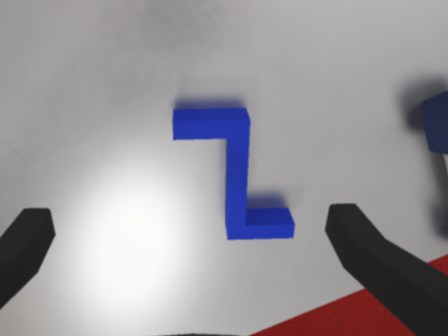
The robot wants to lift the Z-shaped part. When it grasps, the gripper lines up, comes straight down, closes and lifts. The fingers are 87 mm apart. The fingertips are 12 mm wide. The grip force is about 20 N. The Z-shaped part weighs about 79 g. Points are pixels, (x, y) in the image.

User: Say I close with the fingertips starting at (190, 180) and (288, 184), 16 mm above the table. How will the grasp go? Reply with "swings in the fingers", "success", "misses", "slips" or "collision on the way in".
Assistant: success
